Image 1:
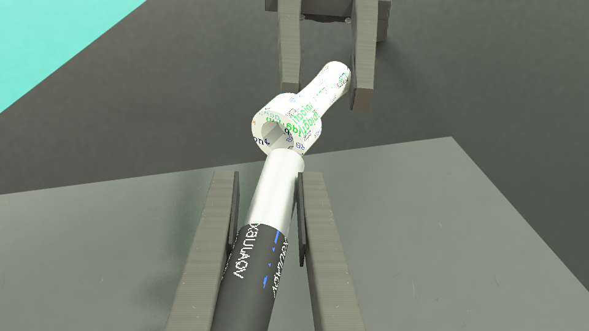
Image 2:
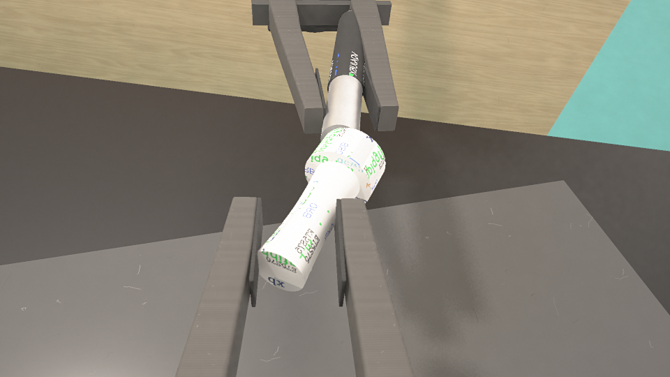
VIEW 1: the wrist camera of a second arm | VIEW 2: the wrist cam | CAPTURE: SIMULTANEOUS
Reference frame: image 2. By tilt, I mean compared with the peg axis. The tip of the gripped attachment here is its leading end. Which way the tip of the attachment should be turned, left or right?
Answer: It should be turned to the left.
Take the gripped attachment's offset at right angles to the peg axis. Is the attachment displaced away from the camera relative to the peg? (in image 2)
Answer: No
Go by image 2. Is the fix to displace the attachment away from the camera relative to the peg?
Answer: Yes
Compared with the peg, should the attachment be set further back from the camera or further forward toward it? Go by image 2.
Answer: Further back
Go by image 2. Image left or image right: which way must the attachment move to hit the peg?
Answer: Image left
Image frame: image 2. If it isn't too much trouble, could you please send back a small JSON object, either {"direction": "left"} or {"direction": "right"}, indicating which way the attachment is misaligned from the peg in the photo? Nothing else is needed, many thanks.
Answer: {"direction": "right"}
